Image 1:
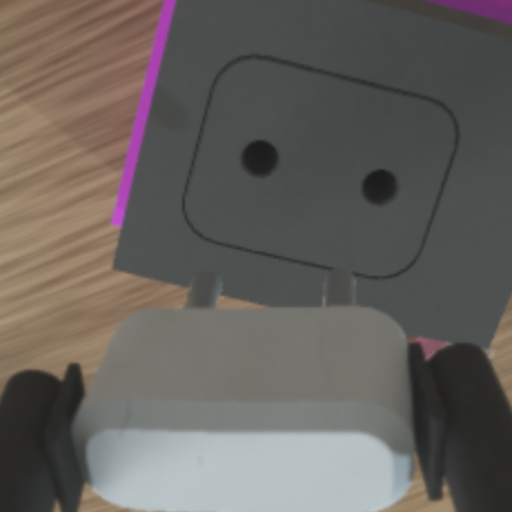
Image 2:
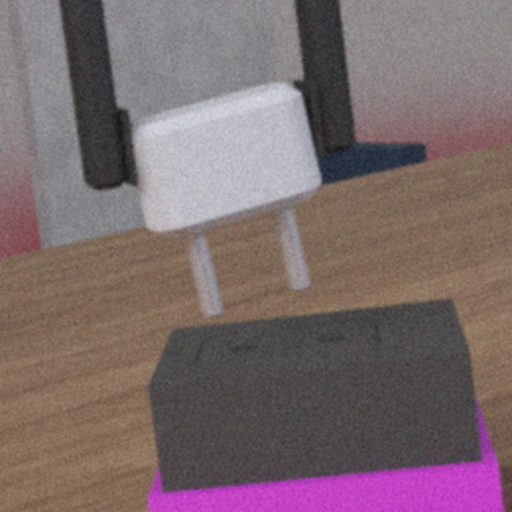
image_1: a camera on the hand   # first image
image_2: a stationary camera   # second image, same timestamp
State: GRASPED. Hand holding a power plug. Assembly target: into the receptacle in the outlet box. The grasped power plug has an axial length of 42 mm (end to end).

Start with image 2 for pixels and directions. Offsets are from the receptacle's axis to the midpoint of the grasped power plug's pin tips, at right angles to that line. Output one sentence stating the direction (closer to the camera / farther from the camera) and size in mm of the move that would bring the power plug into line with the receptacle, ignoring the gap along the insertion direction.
Move it 13.2 mm farther from the camera.

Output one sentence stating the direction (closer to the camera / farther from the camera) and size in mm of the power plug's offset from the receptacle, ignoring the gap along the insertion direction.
The power plug is 13.2 mm closer to the camera.

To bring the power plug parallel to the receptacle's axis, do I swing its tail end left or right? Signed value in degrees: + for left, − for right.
-6

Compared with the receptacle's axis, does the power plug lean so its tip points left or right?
right

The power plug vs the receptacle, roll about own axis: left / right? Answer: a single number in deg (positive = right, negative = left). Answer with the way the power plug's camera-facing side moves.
19

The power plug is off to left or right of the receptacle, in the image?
Left

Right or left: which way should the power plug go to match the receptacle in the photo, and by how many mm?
Right, 5.0 mm

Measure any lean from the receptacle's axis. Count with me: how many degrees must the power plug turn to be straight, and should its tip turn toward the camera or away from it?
3 degrees, toward the camera.

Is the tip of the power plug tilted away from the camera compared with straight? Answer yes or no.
yes

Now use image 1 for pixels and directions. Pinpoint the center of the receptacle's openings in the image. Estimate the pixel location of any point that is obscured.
(321, 172)

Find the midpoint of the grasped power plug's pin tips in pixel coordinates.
(273, 281)

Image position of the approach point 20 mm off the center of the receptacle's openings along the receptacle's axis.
(333, 225)

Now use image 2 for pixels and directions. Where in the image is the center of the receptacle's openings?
(287, 343)

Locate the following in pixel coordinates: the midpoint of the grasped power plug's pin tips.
(257, 302)

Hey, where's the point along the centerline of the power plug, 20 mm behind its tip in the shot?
(235, 208)

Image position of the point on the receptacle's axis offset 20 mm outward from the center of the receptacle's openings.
(275, 251)

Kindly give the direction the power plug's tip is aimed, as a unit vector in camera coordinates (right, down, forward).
[0.24, 0.96, 0.17]

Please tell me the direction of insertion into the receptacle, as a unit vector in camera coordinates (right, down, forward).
[0.13, 0.98, 0.12]

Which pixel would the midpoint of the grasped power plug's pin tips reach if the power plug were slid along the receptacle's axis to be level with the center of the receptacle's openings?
(265, 361)

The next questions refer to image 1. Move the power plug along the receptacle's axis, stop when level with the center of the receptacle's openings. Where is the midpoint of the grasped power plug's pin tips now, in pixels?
(271, 245)

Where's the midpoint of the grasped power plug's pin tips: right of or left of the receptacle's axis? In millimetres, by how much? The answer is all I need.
9.1 mm left
